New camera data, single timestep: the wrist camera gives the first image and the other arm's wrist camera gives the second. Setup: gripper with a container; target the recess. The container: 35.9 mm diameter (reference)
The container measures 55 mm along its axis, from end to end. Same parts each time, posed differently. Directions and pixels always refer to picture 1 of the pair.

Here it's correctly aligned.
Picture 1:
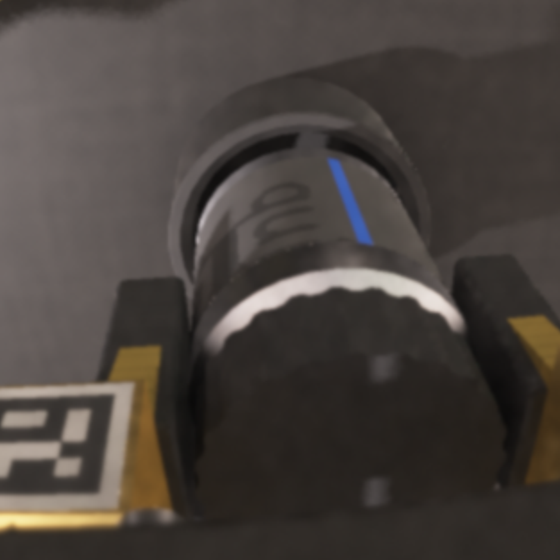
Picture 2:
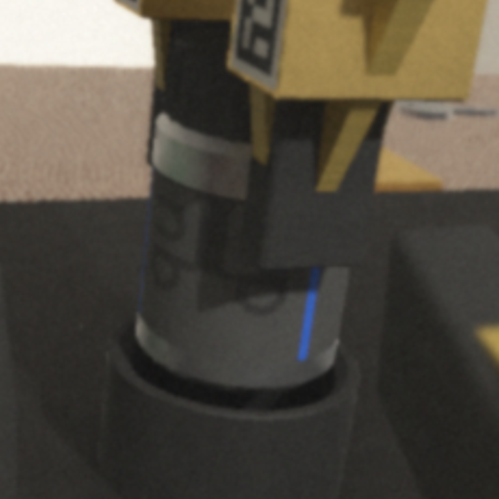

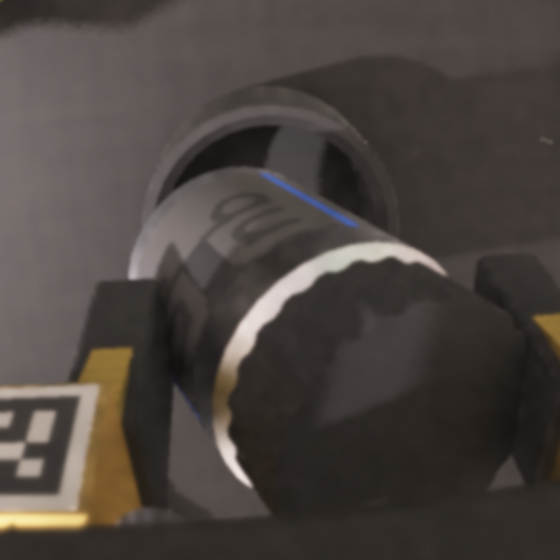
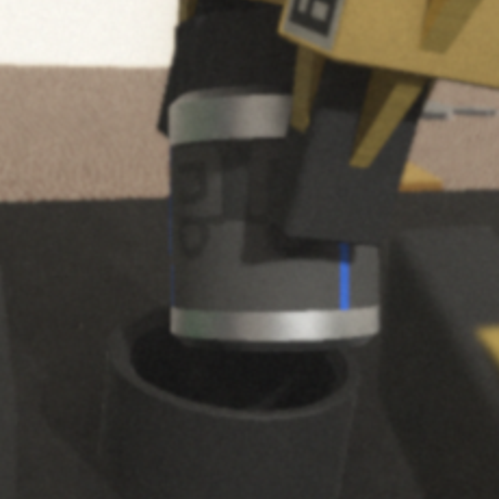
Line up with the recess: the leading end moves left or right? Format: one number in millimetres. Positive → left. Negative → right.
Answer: -8

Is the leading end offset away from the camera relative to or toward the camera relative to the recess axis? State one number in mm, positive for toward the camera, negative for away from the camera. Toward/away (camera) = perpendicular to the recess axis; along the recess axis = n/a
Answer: -4

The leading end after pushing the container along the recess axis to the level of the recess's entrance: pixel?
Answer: x=228, y=255

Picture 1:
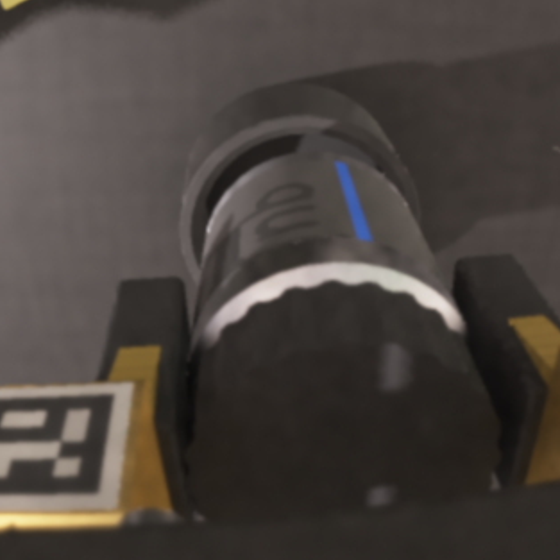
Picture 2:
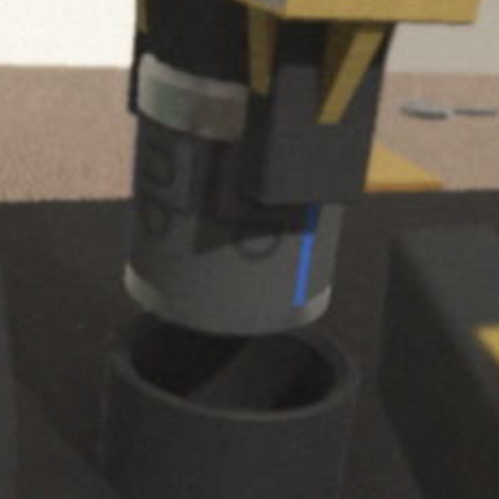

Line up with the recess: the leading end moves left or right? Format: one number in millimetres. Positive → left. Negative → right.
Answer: 1

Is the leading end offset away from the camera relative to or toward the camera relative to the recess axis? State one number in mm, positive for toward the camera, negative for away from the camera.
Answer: 3

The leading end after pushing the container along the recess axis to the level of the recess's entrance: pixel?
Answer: x=303, y=218
